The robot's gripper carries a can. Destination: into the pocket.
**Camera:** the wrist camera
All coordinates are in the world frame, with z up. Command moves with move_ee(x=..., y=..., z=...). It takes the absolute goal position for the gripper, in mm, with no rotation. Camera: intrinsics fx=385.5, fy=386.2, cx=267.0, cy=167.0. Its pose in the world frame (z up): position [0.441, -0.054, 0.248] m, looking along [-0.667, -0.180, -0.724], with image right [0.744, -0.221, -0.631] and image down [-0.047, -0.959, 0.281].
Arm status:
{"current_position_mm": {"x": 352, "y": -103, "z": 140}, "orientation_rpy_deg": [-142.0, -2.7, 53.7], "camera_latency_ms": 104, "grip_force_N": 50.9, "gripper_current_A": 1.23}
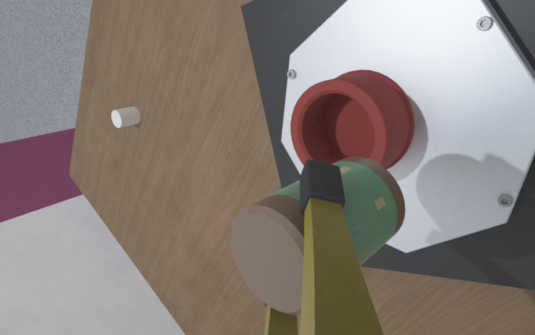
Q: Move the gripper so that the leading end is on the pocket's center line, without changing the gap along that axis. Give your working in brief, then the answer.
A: Now at {"x": 352, "y": -103, "z": 140}
Move by {"x": -30, "y": 24, "z": 0}
x: 352 - 30 = 322
y: -103 + 24 = -79
z: 140 + 0 = 140
Final answer: move_ee(x=322, y=-79, z=140)
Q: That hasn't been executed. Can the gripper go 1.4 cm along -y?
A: move_ee(x=352, y=-117, z=140)
